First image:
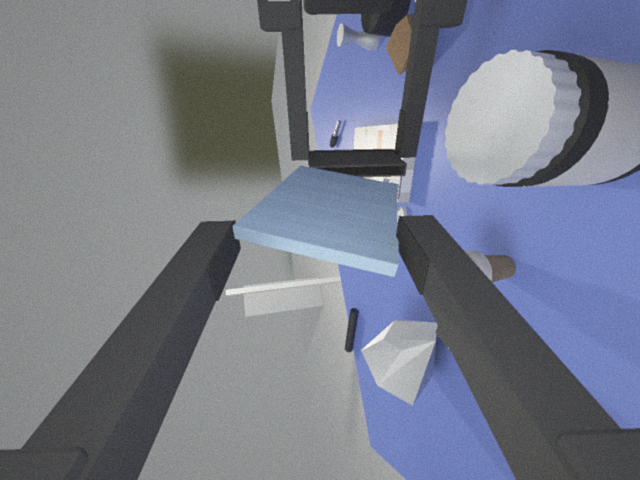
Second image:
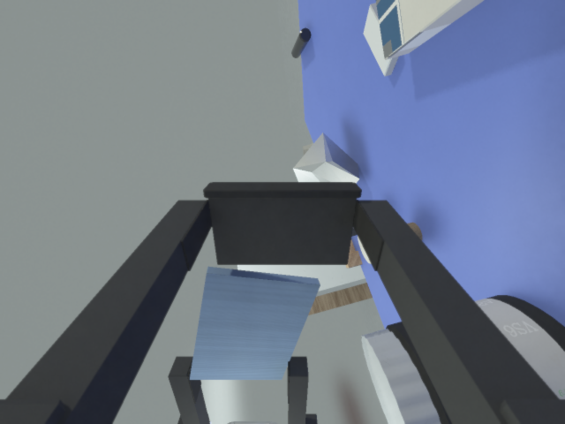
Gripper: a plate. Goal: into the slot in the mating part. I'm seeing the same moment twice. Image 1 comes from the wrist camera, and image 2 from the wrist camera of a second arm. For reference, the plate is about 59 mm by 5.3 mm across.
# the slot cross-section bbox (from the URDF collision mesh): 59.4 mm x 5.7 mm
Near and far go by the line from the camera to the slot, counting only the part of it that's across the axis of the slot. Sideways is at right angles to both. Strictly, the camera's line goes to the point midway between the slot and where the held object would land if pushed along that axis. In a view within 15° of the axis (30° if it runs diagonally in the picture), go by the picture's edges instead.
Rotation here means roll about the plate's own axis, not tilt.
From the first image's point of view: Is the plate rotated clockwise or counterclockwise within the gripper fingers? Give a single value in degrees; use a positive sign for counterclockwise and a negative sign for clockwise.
-8
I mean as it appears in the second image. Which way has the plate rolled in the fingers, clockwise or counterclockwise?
Counterclockwise
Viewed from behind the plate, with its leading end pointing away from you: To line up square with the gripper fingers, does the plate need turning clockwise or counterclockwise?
Counterclockwise
